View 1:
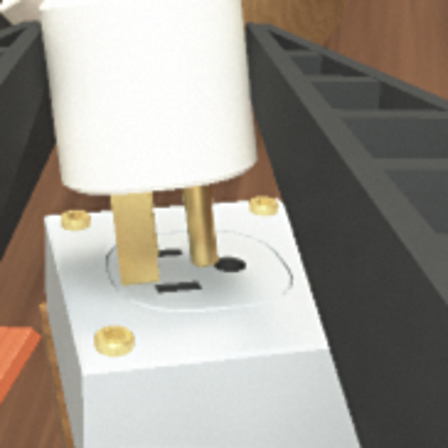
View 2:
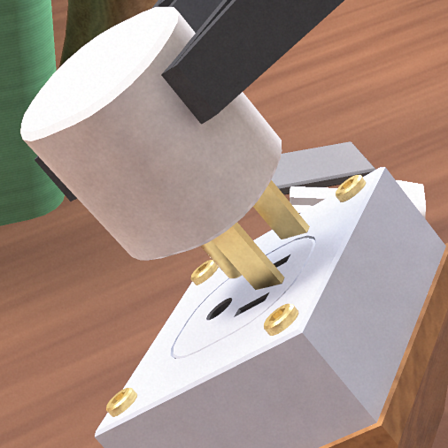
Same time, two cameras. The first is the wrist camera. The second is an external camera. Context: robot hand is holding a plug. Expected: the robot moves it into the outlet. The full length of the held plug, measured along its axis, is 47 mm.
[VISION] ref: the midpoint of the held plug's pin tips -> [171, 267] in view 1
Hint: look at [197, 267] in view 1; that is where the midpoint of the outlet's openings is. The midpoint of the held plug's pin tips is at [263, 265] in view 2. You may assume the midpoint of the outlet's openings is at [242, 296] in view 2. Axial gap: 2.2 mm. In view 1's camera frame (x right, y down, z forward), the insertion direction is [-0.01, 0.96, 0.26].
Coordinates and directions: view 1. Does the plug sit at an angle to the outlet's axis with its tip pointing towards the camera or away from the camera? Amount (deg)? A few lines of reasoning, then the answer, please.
If it were straight, the plug would be seen about 63° from end-on
It's seen about 71° from end-on
Its tail end leans 71 - 63 = 8° away from the camera, so its tip points towards the camera
Answer: towards, 8°
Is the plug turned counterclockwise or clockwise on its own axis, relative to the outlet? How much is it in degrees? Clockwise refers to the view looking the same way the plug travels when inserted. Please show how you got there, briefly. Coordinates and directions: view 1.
Across its tip, its midline runs from [123, 272] to [218, 262]
Matched to the outlet, that would run from [124, 275] to [217, 258]
So it's rolled about 12° clockwise
Answer: clockwise, 12°
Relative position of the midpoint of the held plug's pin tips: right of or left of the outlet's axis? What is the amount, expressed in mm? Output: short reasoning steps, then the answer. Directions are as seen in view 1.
Tip at [171, 267], outlet at [197, 267]
Gap along the axis ≈ 2.2 mm
Pushed straight in, it lands at [170, 278]
Its miss has a component of 26.2 px left
Scale that way ≈ 5.74 px/mm
Offset = 26.2 / 5.74 = 4.6 mm
Answer: left, 4.6 mm
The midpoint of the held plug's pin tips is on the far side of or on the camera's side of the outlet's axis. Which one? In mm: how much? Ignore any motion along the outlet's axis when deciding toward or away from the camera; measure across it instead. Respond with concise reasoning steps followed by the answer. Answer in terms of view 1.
View 1: tip at [171, 267], outlet at [197, 267]
View 2: tip at [263, 265], outlet at [242, 296]
Let g be the gap along the axis, d the offset away from view 1's camera, and s the offset to the right in view 1
s ≈ -4.6 mm
In view 1 it looks -0.2 mm out along the axis: 0.89 g + 0.46 d + 0.01 s = -0.2
In view 2 it looks 6.5 mm across the axis (right is positive): -0.78 d - 0.62 s = 6.5
Solving: g = 2.2 mm, d = -4.7 mm
Answer: camera's side, 4.7 mm
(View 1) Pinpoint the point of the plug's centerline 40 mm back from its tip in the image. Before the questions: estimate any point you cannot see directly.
[143, 34]
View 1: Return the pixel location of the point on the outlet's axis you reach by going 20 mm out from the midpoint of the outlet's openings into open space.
[200, 160]
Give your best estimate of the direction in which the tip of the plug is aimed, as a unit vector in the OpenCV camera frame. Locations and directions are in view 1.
[0.12, 0.99, 0.11]
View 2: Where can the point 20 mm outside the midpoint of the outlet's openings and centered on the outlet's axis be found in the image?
[172, 213]
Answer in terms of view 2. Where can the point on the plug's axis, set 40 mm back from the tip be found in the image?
[122, 102]
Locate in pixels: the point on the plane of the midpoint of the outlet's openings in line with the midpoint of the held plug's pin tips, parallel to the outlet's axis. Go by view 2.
[270, 274]
